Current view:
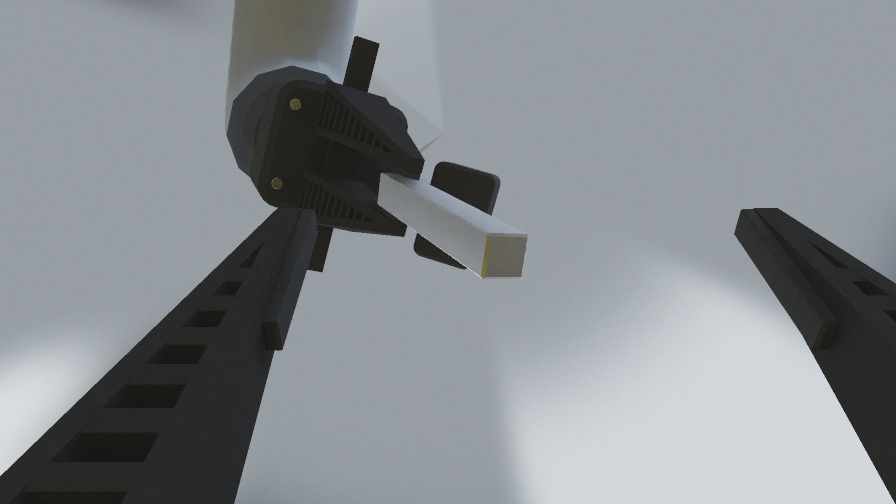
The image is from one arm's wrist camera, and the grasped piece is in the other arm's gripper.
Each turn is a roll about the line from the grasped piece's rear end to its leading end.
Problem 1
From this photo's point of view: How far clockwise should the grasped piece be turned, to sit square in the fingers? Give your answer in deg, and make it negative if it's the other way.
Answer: 9.6
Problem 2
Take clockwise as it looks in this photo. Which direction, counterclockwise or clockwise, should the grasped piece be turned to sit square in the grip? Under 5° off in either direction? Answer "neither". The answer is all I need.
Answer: Clockwise
